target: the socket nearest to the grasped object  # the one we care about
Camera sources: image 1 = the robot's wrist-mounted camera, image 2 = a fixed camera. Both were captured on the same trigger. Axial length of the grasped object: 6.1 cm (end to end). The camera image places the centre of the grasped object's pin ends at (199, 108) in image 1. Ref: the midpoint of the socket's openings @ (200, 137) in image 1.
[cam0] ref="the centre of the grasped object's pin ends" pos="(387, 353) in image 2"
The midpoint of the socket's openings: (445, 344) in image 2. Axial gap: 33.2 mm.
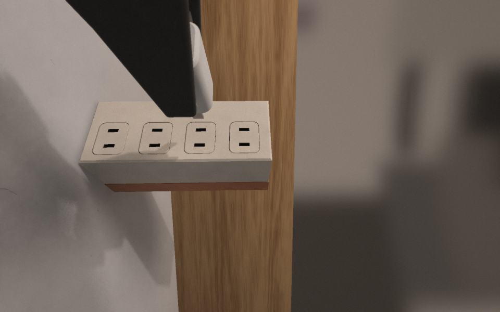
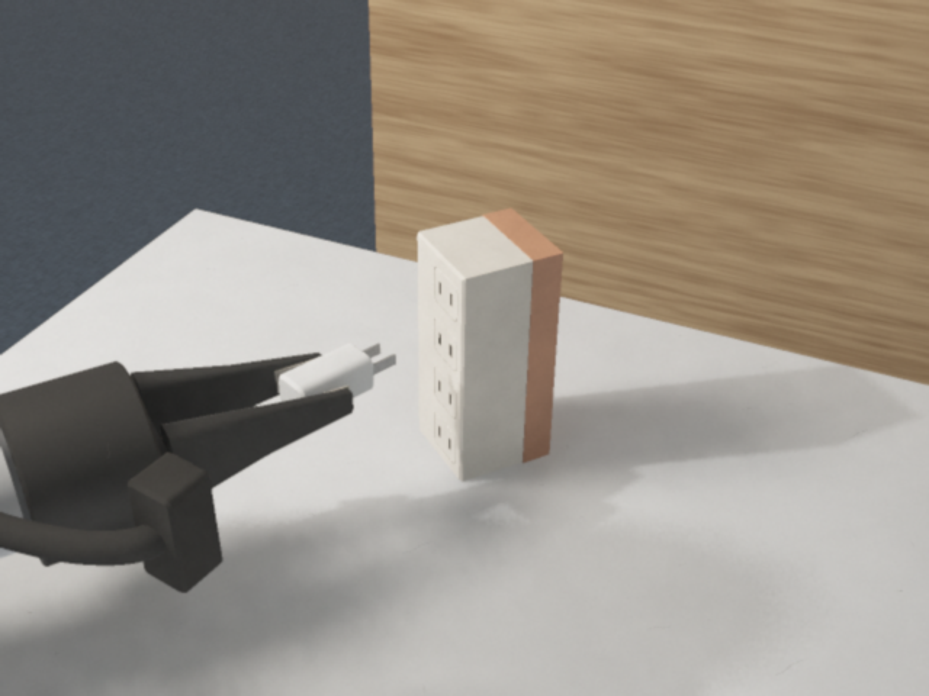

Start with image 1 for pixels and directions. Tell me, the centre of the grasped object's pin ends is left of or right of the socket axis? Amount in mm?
Right, 4 mm
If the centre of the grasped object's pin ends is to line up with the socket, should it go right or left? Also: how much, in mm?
Left, 4 mm
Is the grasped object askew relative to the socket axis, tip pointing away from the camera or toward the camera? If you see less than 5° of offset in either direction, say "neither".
Away
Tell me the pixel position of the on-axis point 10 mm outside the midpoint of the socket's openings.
(198, 129)
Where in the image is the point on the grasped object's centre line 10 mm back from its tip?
(196, 100)
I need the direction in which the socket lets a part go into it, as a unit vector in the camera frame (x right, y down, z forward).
[-0.02, 0.47, 0.88]
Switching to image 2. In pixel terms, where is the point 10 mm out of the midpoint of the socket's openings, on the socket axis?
(428, 349)
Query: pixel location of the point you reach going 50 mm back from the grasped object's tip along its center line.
(309, 390)
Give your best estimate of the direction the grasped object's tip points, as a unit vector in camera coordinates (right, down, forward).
[0.75, -0.37, 0.55]
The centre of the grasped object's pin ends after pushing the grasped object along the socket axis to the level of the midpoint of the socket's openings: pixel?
(444, 337)
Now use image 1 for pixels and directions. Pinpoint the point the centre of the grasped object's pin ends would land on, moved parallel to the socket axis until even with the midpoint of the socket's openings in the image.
(206, 136)
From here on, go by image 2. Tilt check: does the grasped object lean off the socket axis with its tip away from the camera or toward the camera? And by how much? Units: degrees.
Away, 11°
